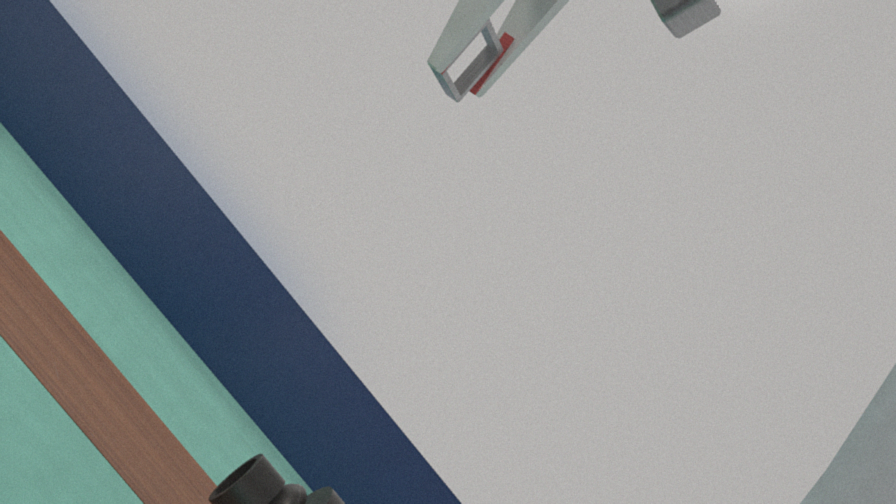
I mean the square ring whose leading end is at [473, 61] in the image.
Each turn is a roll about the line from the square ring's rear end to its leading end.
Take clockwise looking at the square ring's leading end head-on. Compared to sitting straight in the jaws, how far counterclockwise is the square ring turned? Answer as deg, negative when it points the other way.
-13

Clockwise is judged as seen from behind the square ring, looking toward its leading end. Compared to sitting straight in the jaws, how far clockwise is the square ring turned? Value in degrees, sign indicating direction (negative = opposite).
-13

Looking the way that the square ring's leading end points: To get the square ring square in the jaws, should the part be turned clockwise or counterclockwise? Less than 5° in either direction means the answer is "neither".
clockwise

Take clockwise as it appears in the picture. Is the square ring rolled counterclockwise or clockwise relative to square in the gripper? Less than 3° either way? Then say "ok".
clockwise
